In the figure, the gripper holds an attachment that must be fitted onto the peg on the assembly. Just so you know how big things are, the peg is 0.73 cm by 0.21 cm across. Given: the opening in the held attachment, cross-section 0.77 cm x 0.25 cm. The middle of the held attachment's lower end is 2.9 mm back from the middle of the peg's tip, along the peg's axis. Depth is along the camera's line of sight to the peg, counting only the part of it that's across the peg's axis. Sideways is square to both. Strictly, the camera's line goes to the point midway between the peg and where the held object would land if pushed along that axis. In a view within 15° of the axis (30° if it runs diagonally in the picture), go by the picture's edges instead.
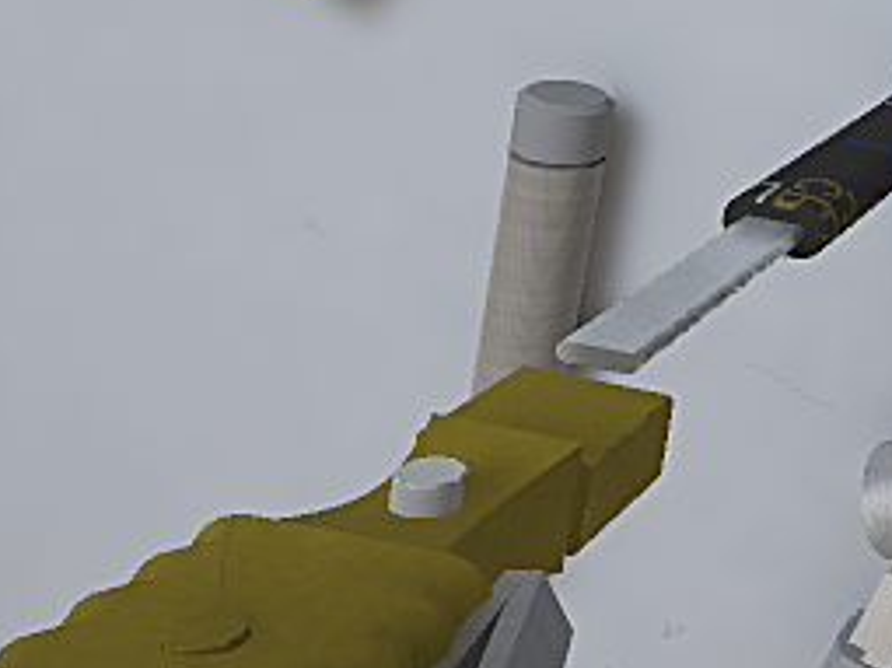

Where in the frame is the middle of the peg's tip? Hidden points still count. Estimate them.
(597, 357)
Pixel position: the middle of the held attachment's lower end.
(592, 421)
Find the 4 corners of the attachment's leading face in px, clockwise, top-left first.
(521, 362), (676, 394), (662, 478), (508, 447)
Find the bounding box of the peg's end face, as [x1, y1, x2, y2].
[556, 341, 638, 374]
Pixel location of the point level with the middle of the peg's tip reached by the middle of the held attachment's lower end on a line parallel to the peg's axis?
(612, 405)
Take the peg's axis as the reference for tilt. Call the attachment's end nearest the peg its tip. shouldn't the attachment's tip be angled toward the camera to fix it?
yes
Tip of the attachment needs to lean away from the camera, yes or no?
No
